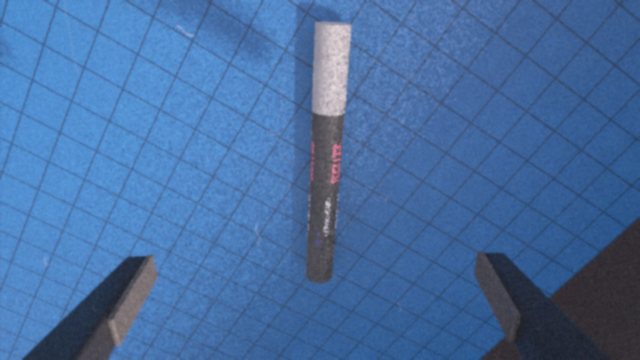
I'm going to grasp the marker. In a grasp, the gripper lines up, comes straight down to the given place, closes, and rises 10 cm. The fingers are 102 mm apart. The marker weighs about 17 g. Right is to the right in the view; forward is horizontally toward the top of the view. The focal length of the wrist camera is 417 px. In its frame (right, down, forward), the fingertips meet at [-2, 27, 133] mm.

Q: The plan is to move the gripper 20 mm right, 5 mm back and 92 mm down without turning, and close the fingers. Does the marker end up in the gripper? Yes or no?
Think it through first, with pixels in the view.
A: Open fingertips: [258, 164] and [452, 162]
Their height above the table: 5 mm
Way in: clear.
The fingers overlap it by 11 mm from their tips.
Width at the pads: 15 mm
Once gripped, the pads press on it head-on.
Weight: about 17 g
Center of mass: [325, 166], 0 mm horizontally from the middle of where it's gripped
The pads can hold that.
Answer: Yes

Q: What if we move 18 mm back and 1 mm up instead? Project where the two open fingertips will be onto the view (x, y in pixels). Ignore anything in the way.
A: [163, 311] and [467, 308]

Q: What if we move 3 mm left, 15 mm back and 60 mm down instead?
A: [201, 210] and [421, 208]

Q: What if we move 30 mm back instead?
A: [170, 333] and [461, 331]
